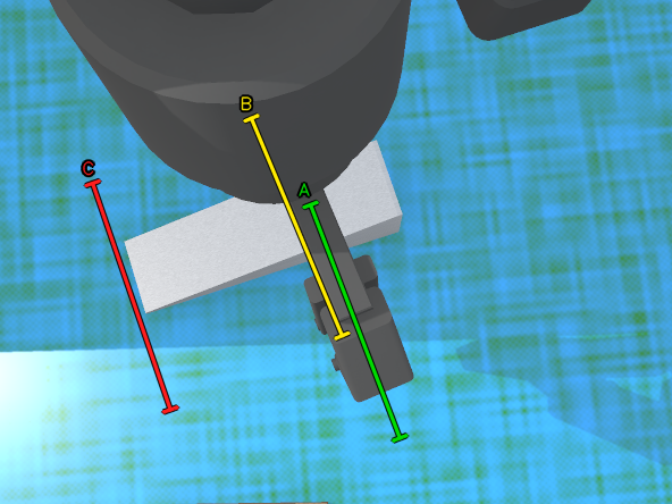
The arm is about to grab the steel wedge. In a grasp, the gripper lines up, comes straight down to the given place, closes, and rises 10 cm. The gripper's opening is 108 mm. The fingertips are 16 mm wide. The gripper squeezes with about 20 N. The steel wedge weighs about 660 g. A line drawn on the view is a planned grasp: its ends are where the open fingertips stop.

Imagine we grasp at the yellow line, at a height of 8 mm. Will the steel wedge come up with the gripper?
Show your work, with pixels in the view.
Open fingertips: (251, 118) and (342, 335)
Way in: clear.
The fingers overlap it by 20 mm from their tips.
Width at the pads: 34 mm
Once gripped, the pads press on it head-on.
Weight: about 660 g
Center of mass: (296, 219), 1 mm horizontally from the middle of where it's gripped
The pads can hold that.
Answer: Yes
